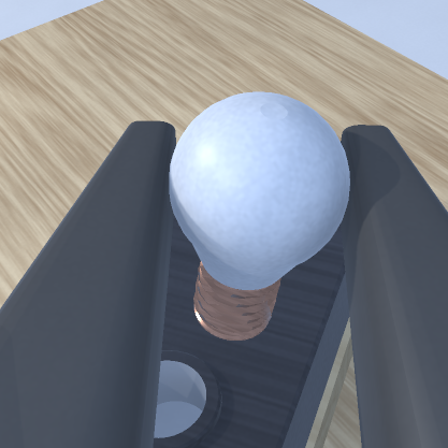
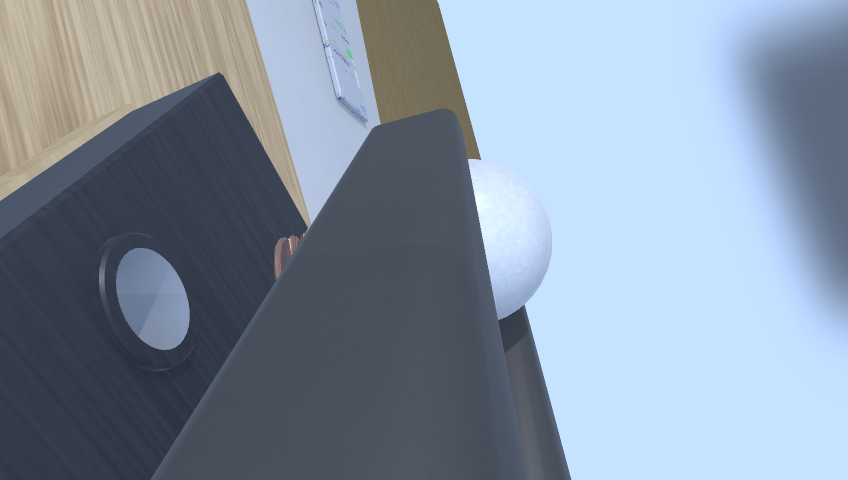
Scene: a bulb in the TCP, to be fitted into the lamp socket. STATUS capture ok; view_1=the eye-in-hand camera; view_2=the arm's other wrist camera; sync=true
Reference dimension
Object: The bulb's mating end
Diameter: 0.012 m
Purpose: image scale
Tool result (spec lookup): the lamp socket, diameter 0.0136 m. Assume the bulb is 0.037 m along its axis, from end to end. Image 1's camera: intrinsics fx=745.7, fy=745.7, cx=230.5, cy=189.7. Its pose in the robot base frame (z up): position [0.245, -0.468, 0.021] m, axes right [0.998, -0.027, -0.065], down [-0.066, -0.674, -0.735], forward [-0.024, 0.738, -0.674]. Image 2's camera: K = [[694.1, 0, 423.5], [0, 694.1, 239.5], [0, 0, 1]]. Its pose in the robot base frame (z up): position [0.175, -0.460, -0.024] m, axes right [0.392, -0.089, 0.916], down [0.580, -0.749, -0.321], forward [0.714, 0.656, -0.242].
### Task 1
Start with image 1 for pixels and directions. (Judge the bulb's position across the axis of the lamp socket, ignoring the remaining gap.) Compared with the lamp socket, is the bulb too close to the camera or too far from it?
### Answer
Too far
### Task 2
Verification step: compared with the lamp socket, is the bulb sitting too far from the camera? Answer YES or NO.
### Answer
YES
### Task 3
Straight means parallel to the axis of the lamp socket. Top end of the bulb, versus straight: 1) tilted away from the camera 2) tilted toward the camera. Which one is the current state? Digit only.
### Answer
2
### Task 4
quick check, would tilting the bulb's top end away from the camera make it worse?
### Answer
no
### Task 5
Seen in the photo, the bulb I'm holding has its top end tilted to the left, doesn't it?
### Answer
No
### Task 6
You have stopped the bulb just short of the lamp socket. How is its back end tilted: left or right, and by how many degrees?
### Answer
Right, 11.0°
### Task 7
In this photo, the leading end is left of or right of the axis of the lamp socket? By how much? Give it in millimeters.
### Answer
12.5 mm right
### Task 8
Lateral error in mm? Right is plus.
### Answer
12.5 mm
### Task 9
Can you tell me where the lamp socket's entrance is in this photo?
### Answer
(162, 397)
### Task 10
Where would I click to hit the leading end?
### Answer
(232, 310)
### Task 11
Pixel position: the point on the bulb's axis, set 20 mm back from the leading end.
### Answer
(251, 215)
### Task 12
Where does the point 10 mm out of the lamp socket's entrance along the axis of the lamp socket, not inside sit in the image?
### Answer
(153, 359)
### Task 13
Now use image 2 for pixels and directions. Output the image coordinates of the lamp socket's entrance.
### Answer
(155, 298)
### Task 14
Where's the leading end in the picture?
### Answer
(288, 278)
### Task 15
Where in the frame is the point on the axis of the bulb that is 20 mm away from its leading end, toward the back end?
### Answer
(425, 250)
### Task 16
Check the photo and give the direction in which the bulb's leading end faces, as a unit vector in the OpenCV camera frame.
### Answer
[-0.98, 0.20, 0.10]
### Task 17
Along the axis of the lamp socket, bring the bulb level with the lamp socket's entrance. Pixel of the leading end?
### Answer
(216, 303)
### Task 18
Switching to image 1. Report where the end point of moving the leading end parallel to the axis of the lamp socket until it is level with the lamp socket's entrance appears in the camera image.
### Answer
(236, 357)
